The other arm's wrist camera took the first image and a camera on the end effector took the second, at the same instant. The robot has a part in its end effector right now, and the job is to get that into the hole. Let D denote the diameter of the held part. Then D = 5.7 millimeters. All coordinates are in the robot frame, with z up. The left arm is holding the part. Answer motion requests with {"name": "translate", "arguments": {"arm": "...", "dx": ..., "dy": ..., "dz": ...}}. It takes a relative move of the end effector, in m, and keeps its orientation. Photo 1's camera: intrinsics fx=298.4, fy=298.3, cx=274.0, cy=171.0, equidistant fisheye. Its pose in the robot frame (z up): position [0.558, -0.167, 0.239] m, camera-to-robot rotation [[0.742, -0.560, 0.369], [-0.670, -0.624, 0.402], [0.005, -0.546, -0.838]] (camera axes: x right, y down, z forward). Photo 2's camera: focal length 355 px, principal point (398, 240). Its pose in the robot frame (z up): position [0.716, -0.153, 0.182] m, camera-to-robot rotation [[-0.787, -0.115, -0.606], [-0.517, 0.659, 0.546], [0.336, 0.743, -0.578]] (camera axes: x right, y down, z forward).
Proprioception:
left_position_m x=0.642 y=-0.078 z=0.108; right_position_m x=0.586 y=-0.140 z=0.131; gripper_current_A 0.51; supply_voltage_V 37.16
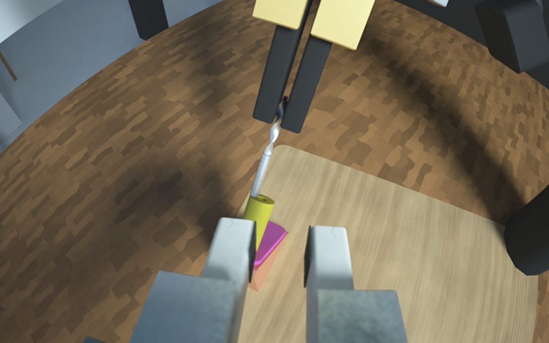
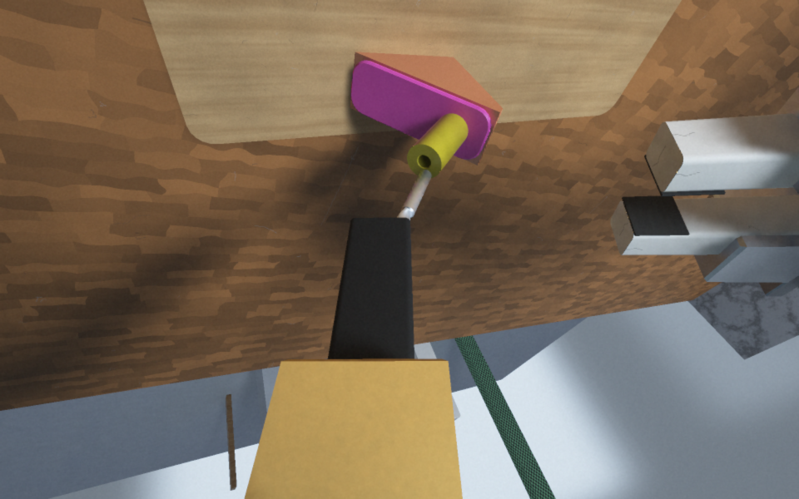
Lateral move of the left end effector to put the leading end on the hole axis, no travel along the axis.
{"name": "translate", "arguments": {"arm": "left", "dx": 0.004, "dy": -0.004, "dz": -0.002}}
